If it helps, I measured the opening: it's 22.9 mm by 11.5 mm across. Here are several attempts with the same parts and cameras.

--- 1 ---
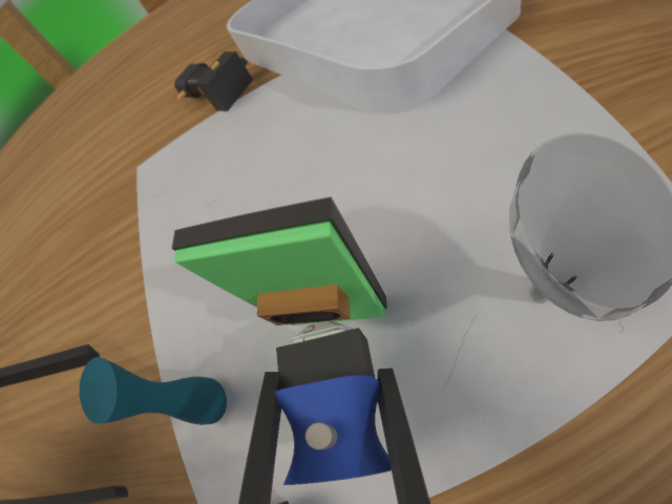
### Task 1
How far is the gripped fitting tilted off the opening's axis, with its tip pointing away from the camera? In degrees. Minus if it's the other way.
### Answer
+11

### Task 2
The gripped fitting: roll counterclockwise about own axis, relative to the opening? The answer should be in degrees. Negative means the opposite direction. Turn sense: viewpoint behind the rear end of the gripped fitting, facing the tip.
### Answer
0

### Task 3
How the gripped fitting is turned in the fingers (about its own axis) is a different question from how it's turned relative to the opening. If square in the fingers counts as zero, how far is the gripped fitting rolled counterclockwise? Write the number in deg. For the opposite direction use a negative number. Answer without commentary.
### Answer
+18
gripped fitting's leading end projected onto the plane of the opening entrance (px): (319,320)

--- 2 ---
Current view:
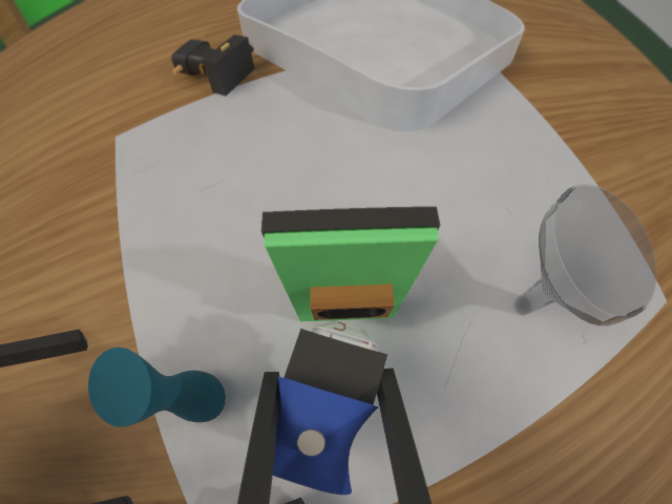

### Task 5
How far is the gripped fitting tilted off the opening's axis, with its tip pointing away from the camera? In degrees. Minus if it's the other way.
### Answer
+2

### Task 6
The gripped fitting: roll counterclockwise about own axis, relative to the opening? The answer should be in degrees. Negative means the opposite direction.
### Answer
-2

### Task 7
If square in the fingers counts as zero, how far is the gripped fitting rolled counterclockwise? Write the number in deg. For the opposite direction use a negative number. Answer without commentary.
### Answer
0
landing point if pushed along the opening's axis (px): (348,311)

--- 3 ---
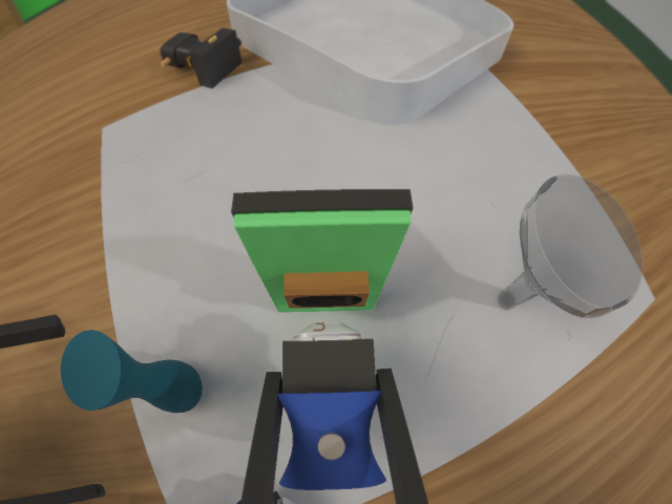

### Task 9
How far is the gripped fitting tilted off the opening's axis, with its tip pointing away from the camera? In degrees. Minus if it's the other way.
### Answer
0

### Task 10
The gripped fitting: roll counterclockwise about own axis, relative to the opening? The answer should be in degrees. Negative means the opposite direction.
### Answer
0

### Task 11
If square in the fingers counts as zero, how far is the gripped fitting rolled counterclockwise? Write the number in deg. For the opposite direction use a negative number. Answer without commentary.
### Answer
0
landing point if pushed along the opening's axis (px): (326,301)

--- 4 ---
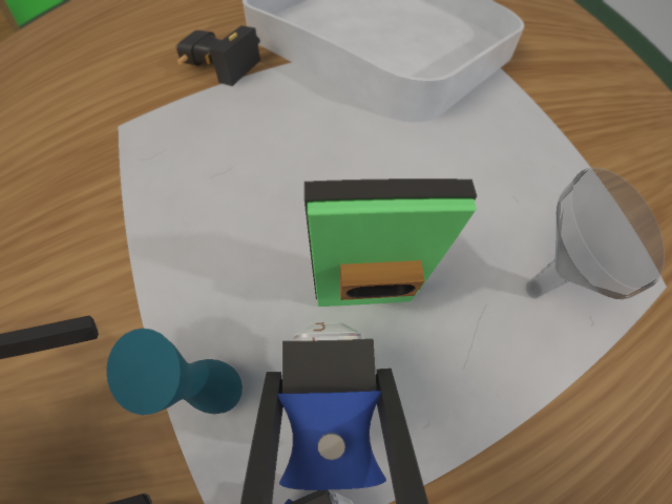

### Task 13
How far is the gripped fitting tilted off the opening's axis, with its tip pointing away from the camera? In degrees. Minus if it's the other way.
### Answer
0

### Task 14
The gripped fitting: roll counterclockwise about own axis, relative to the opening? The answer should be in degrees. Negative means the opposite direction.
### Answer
0

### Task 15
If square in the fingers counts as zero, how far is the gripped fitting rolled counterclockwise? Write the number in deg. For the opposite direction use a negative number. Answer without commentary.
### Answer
0
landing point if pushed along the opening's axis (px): (325,294)

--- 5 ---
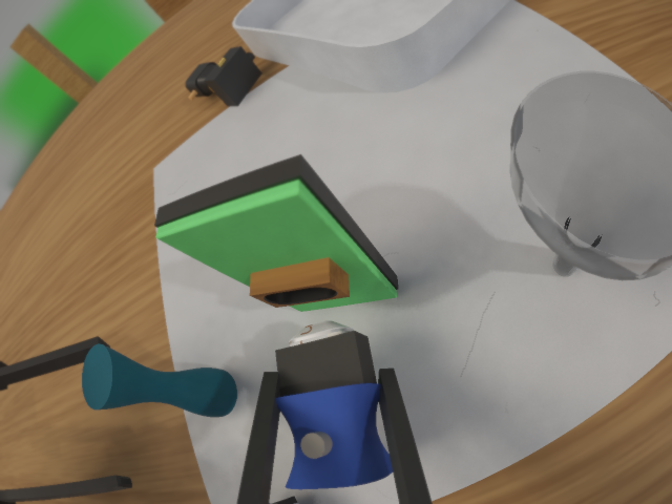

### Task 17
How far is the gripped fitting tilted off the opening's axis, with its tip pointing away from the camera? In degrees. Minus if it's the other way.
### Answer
+4

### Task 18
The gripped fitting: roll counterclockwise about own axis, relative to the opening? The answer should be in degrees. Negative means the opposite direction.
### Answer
+1

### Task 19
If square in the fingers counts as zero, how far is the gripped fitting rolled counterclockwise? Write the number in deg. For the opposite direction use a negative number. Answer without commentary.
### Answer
+25
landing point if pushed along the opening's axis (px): (318,305)

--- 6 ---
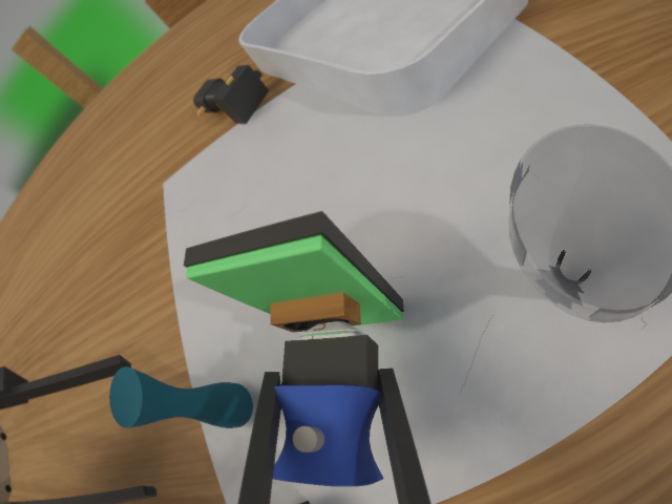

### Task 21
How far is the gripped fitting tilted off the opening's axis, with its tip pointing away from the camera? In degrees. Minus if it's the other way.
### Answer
+6

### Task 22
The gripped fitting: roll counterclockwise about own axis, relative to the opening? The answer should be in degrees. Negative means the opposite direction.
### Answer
-2

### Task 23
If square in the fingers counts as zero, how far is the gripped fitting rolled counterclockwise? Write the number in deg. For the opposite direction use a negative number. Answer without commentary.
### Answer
+22
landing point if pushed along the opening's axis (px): (332,323)

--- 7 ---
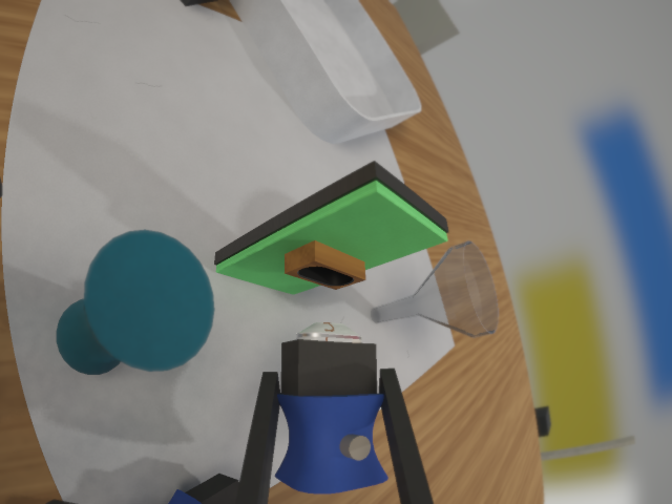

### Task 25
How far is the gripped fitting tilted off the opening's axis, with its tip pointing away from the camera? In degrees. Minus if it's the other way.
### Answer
-3

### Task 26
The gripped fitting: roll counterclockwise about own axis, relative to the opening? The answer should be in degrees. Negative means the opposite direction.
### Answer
+16

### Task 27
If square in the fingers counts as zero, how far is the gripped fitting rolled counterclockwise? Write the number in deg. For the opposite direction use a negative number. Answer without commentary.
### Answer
-30
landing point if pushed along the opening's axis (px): (327,269)

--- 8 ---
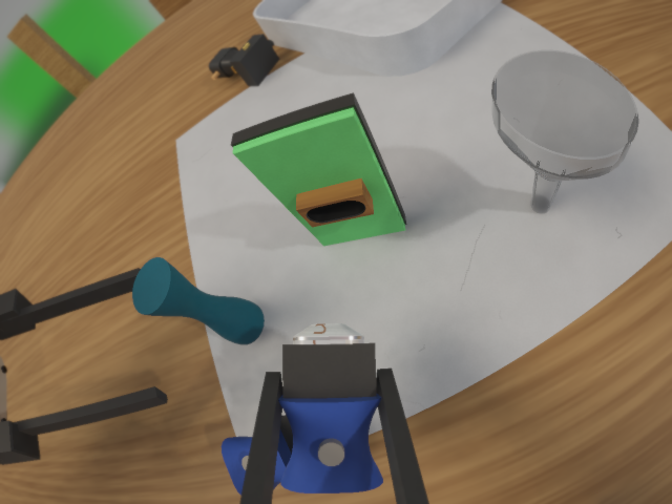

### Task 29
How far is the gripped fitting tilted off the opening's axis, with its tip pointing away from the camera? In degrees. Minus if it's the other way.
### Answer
-8

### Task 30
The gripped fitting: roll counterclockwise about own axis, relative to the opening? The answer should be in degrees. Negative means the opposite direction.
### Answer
-22

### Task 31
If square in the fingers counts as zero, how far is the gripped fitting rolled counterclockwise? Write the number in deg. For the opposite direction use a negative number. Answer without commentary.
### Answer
0
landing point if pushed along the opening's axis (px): (325,201)
